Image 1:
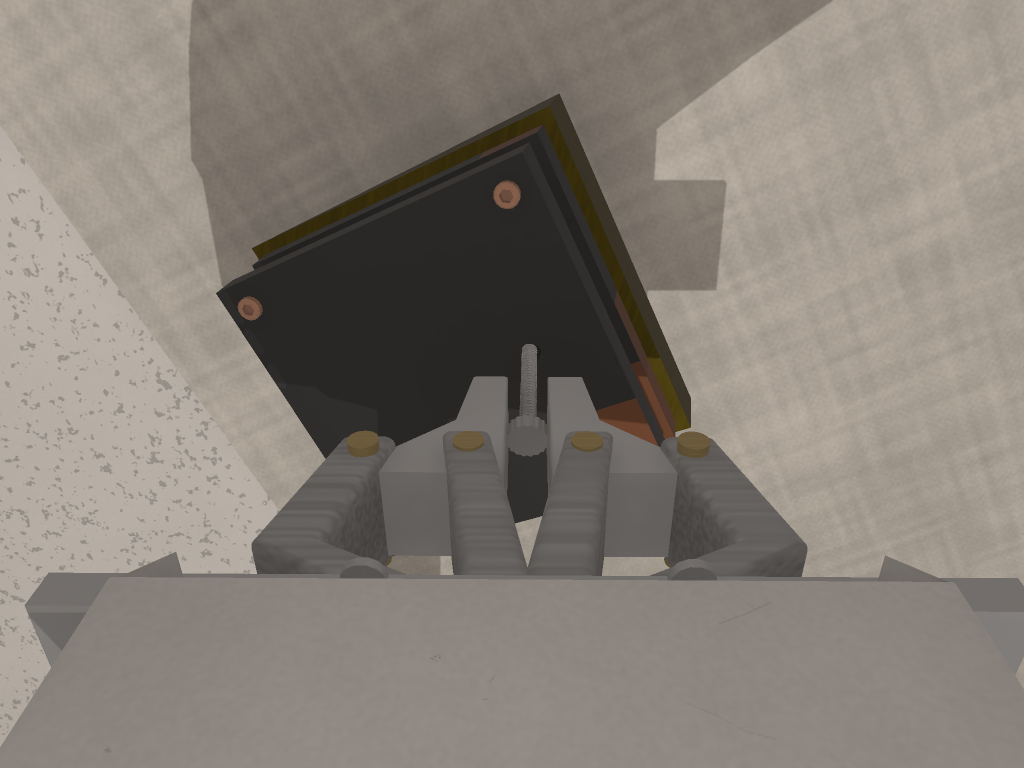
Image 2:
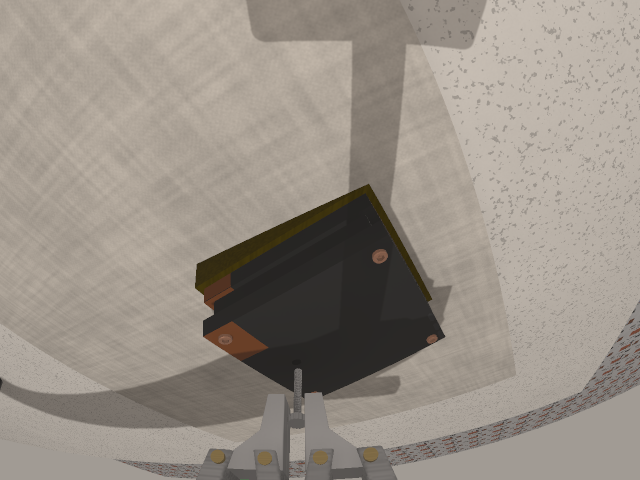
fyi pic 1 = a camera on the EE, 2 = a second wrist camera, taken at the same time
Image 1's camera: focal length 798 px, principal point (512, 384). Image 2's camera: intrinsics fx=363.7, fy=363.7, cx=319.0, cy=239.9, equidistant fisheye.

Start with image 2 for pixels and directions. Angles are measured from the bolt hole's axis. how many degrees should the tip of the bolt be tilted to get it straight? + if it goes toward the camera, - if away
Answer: +11°

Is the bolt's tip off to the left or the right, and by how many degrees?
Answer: The right, 9°

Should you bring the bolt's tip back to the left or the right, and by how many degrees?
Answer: The left, 9°

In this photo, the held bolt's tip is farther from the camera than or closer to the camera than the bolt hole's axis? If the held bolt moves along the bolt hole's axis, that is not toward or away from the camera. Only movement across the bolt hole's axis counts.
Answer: farther
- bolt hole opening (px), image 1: (531, 353)
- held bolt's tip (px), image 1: (529, 349)
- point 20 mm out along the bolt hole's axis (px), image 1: (512, 406)
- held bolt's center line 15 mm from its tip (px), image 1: (528, 401)
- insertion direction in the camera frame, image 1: [0.19, -0.48, 0.85]
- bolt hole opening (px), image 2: (296, 362)
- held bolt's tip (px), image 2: (298, 370)
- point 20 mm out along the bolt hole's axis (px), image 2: (305, 407)
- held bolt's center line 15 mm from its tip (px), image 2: (297, 401)
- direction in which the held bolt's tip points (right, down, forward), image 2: [-0.03, -0.49, 0.87]
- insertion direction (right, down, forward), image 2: [-0.19, -0.62, 0.76]
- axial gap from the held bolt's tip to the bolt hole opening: 3 mm
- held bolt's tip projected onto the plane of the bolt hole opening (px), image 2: (297, 365)
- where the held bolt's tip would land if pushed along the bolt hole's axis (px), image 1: (531, 343)

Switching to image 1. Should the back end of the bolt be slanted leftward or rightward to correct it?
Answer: It should be slanted leftward.
